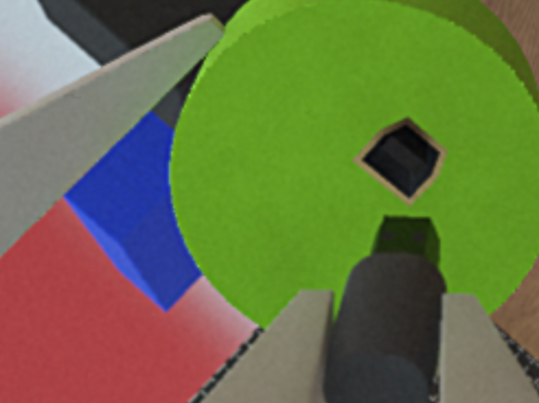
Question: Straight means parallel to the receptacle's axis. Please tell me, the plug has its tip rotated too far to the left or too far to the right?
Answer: Too far to the right.
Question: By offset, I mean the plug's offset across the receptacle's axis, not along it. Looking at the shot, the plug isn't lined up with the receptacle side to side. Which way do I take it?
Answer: Left
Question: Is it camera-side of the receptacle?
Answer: No.
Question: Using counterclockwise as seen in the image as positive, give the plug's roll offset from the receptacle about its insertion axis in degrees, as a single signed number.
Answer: 40.6
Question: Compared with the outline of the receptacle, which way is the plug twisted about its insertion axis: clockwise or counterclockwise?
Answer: It's twisted counterclockwise.
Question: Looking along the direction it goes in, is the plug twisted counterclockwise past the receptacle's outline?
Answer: Yes.
